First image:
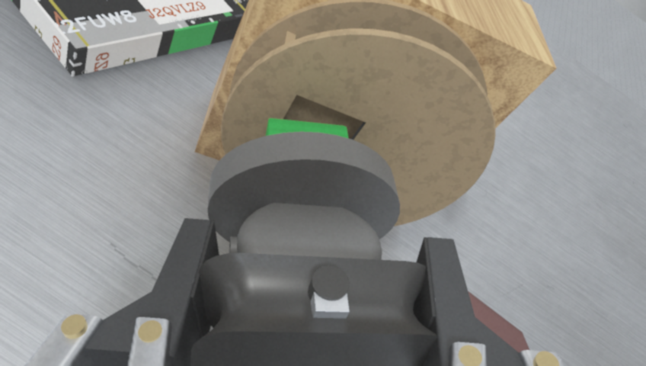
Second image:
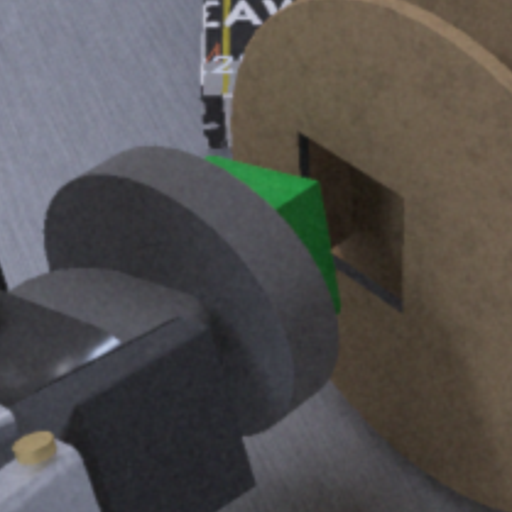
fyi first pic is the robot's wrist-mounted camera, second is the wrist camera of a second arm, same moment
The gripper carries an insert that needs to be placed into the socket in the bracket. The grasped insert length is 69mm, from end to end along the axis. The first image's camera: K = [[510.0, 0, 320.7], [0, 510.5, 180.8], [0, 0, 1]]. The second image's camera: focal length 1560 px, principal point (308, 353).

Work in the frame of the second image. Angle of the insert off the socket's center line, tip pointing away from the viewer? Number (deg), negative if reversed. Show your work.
Tip at (278, 230)
30 mm back along its center line: (143, 320)
If it were straight, that would be at (129, 319)
The difference has a component of 10.2 px toward the viewer
At about 2.59 px/mm, that's 10.2 / 2.59 = 3.9 mm
Its rear end leans asin(3.9 / 30) = 7° that way, so its tip points away from the viewer
Final answer: 7
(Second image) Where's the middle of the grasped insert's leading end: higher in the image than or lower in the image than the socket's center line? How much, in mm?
Higher, 4.9 mm
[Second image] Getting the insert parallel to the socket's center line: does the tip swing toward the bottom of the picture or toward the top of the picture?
Down
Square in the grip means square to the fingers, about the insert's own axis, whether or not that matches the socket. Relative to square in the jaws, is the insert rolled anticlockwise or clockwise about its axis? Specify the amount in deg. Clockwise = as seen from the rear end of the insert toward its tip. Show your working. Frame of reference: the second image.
Across its tip, its midline runs from (266, 168) to (290, 289)
Square in the fingers, that would run from (258, 167) to (298, 291)
So it's rolled about 9° clockwise
Final answer: Clockwise, 9°
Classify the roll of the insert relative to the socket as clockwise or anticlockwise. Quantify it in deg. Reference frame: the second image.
Anticlockwise, 13°
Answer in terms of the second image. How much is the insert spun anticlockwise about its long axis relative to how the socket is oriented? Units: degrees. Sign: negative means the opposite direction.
13
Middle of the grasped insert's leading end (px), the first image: (300, 148)
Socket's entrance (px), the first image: (316, 133)
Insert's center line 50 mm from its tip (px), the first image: (311, 291)
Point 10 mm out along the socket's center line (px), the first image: (314, 155)
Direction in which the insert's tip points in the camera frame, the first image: [-0.08, -0.74, 0.66]
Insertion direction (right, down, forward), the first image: [0.06, -0.75, 0.66]
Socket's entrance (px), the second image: (350, 223)
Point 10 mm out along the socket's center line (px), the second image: (304, 251)
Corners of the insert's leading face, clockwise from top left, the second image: (216, 156), (319, 181), (341, 305), (242, 274)
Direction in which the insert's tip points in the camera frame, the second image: [0.66, -0.49, 0.57]
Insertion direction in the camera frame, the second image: [0.74, -0.49, 0.46]
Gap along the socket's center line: 10.8 mm
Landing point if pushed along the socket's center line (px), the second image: (328, 200)
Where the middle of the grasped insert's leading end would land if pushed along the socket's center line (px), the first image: (303, 125)
